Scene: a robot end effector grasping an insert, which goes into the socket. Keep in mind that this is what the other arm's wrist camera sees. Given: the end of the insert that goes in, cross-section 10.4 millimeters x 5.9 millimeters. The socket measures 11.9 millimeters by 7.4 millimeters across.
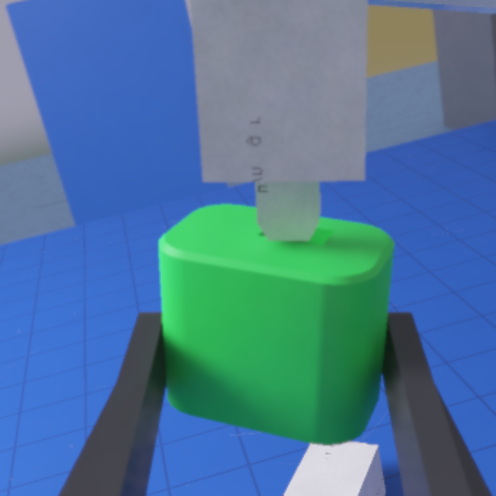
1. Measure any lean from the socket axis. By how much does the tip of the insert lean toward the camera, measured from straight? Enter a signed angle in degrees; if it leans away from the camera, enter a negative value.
4°
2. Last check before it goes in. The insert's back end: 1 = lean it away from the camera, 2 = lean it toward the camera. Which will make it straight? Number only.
2
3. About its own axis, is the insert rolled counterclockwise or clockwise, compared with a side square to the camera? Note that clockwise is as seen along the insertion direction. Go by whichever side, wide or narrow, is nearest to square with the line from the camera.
Clockwise
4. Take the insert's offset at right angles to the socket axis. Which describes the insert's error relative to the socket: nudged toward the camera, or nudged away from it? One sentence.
It's nudged toward the camera.
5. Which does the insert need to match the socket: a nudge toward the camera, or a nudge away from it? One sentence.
It needs a nudge away from the camera.
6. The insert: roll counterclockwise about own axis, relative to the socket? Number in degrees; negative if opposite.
15
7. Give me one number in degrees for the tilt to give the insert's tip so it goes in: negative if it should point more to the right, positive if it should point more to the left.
+3°
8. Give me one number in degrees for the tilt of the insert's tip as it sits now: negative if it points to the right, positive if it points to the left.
-3°
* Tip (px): (289, 236)
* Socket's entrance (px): (296, 232)
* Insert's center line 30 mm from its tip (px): (284, 53)
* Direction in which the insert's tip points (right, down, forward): [0.03, 0.91, 0.42]
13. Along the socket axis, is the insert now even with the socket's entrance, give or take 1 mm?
Yes
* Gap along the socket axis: 0.9 mm
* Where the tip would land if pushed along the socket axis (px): (289, 241)
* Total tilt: 5 deg
